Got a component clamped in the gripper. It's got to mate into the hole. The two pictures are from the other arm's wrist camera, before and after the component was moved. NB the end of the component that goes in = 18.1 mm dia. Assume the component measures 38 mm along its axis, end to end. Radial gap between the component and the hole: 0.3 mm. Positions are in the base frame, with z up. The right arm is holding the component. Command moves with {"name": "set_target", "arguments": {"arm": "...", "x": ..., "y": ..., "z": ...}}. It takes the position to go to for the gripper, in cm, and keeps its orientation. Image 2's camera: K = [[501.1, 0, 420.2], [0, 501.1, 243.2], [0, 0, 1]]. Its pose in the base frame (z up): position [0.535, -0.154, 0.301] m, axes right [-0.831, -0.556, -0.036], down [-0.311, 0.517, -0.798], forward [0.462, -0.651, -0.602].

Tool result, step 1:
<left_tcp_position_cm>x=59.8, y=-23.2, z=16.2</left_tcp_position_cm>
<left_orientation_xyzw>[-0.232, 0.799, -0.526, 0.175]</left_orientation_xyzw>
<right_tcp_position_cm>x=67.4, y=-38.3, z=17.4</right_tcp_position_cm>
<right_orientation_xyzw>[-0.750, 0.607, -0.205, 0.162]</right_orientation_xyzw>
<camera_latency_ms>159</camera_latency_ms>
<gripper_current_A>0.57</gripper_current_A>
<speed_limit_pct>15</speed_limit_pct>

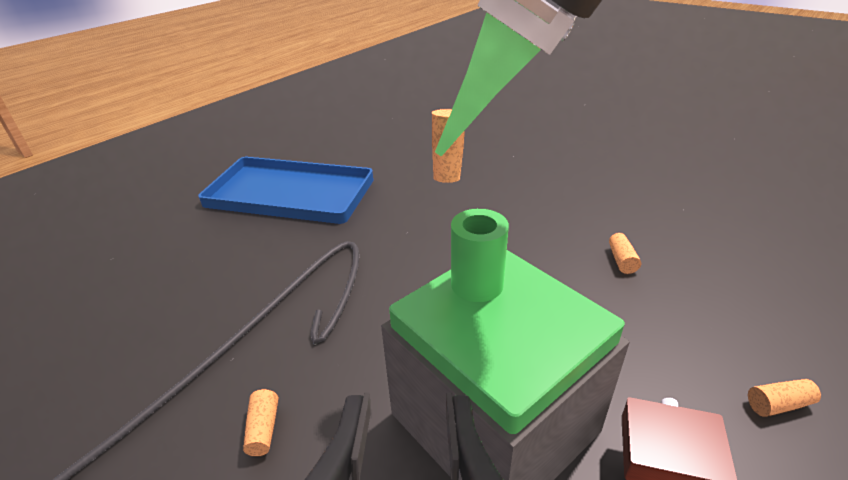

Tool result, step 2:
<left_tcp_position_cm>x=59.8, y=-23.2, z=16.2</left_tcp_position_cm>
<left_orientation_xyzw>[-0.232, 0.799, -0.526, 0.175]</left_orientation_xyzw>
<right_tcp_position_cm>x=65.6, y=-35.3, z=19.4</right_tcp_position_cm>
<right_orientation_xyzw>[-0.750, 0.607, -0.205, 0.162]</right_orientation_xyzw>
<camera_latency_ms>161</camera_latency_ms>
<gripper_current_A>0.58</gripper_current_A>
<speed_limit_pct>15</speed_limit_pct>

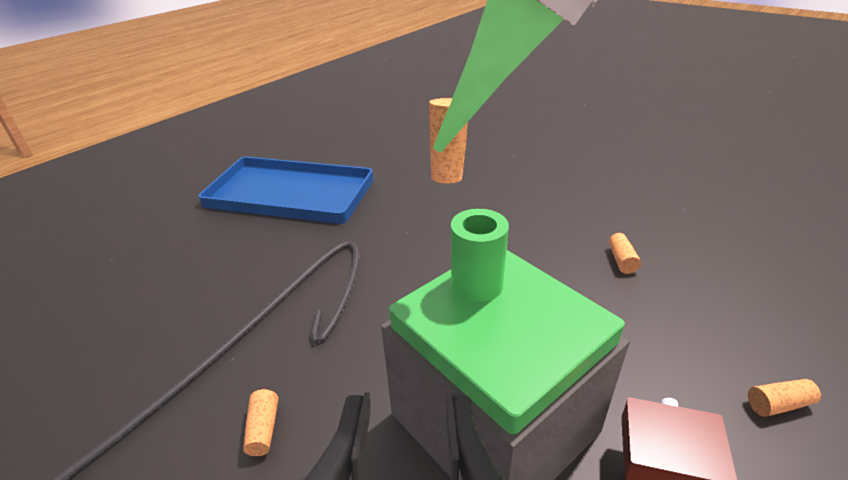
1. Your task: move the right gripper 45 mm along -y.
{"name": "set_target", "arguments": {"arm": "right", "x": 65.6, "y": -39.8, "z": 19.4}}

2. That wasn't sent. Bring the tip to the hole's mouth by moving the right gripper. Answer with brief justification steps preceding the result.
Now at x=65.6, y=-35.3, z=19.4
Move by x=-1.7, y=-0.6, z=-2.6
x: 65.6 - 1.7 = 63.9
y: -35.3 - 0.6 = -35.9
z: 19.4 - 2.6 = 16.8
Answer: {"name": "set_target", "arguments": {"arm": "right", "x": 63.9, "y": -35.9, "z": 16.8}}
